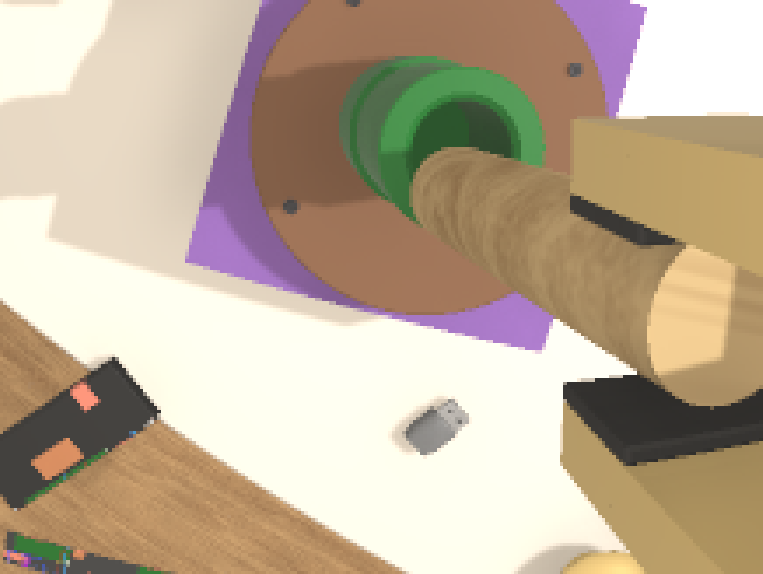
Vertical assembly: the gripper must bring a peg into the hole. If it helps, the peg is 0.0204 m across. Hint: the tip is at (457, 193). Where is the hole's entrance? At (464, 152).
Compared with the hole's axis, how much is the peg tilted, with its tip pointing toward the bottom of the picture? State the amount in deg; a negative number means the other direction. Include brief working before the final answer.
Tip at (457, 193)
50 mm back along its center line: (545, 234)
If it were straight, that would be at (526, 242)
The difference has a component of 6.6 px toward the top of the picture
At about 6.1 px/mm, that's 6.6 / 6.1 = 1.1 mm
Its back end leans asin(1.1 / 50) = 1° that way, so its tip points toward the bottom of the picture
So: 1
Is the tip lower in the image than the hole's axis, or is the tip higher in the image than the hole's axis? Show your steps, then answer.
Tip at (457, 193), hole at (464, 152)
Gap along the axis ≈ 5.2 mm
Pushed straight in, it lands at (451, 189)
Its miss has a component of 37.3 px toward the bottom of the picture
Scale that way ≈ 4.51 px/mm
Offset = 37.3 / 4.51 = 8.3 mm
So: Lower
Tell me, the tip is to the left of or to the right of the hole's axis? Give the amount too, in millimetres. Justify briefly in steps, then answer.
Tip at (457, 193), hole at (464, 152)
Gap along the axis ≈ 5.2 mm
Pushed straight in, it lands at (451, 189)
Its miss has a component of 11.9 px left
Scale that way ≈ 4.45 px/mm
Offset = 11.9 / 4.45 = 2.7 mm
So: 2.7 mm left
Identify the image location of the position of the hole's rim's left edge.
(412, 153)
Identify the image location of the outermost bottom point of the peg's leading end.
(457, 239)
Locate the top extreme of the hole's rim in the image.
(464, 99)
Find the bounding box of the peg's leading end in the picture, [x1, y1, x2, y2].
[411, 146, 501, 239]
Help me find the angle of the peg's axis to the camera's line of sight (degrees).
18
